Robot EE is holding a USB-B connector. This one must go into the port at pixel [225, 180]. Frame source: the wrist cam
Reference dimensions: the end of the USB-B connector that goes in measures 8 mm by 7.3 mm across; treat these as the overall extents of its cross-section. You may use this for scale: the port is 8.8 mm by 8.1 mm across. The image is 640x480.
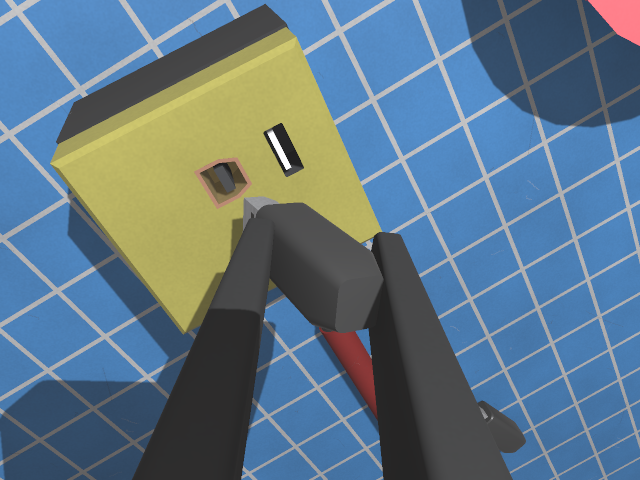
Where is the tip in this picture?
(259,214)
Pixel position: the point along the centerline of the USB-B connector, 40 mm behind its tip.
(350,296)
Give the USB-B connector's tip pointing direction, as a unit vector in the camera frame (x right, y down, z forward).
[-0.44, -0.36, 0.82]
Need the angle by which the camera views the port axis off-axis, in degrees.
23.7°
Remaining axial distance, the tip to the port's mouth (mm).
11 mm
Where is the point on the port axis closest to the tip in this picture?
(230,202)
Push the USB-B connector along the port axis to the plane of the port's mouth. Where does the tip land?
(252,192)
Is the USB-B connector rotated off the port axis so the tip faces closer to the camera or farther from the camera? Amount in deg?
farther, 3.4°
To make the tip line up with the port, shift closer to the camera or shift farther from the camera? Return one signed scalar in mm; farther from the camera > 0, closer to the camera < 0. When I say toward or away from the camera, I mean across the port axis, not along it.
-4
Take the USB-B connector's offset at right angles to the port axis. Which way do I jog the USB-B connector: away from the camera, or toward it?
toward
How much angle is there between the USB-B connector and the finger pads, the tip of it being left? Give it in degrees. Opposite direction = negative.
25.5
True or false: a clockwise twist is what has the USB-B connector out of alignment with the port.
True
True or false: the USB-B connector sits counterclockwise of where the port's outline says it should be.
False.
